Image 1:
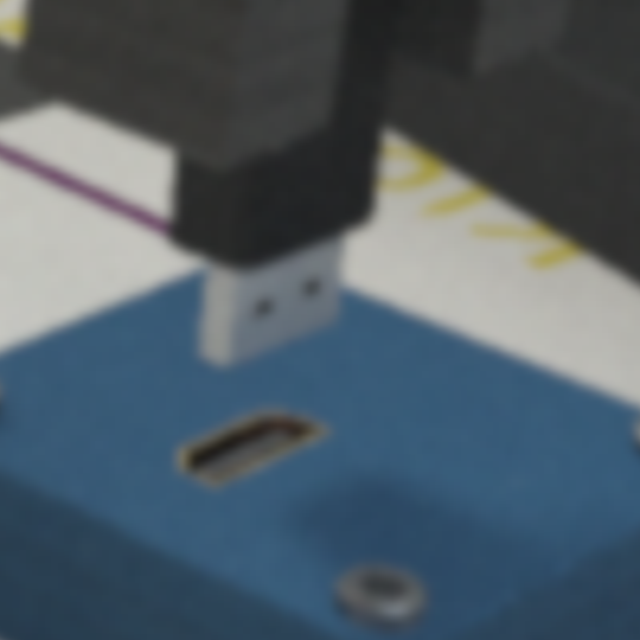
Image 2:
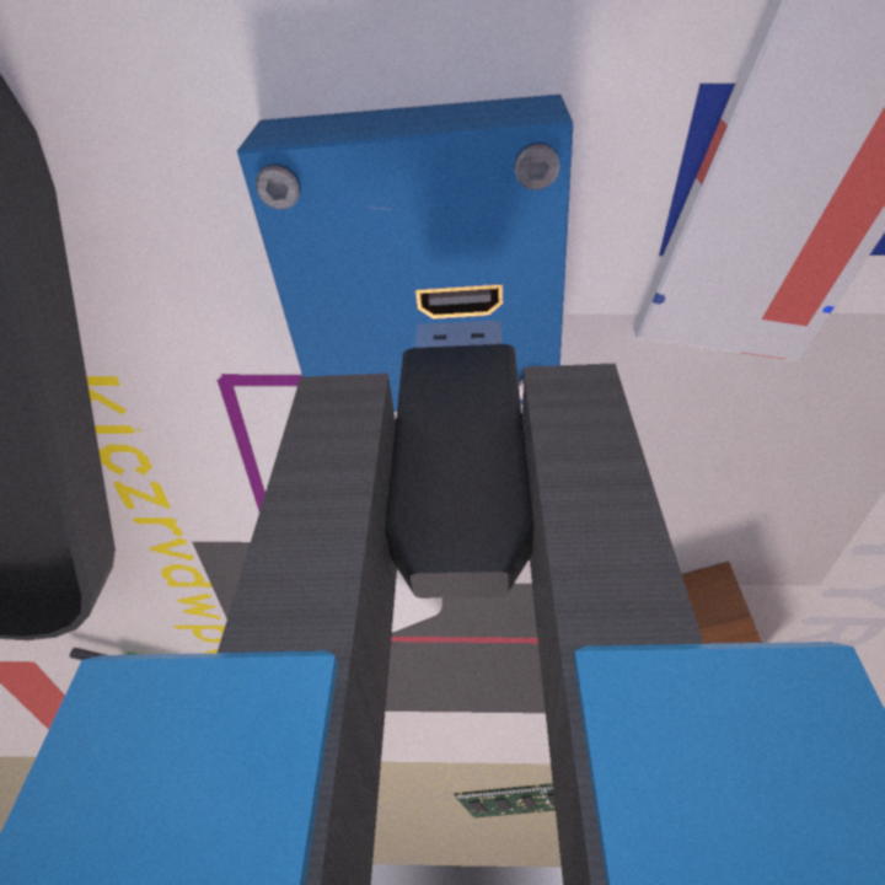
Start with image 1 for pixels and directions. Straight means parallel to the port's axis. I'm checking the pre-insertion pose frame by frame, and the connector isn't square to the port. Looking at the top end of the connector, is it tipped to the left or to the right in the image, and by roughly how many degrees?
To the left, about 2°
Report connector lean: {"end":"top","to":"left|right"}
{"end":"top","to":"left"}
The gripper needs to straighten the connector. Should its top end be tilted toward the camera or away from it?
toward
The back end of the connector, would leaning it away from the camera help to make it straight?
No
